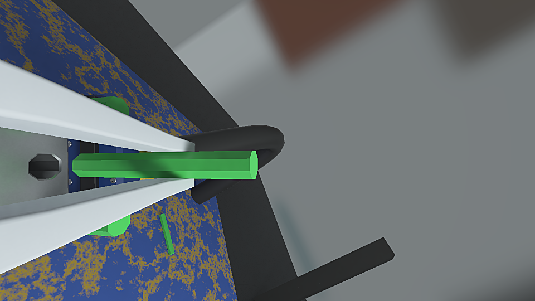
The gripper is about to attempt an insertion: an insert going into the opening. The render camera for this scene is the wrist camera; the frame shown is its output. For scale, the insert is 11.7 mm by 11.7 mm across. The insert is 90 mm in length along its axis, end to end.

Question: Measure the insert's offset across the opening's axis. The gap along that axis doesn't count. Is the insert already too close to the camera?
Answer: No
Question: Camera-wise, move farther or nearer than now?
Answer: Nearer
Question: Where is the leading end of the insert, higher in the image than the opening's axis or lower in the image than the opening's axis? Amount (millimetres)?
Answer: 0 mm
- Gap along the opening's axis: 20 mm
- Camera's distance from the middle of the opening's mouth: 16.0 cm
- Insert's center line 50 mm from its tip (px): (169, 165)
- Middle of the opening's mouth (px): (45, 166)
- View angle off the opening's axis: 32 degrees
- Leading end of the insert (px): (84, 165)
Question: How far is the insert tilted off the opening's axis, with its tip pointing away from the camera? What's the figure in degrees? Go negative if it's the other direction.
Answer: 0
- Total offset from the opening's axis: 4 mm
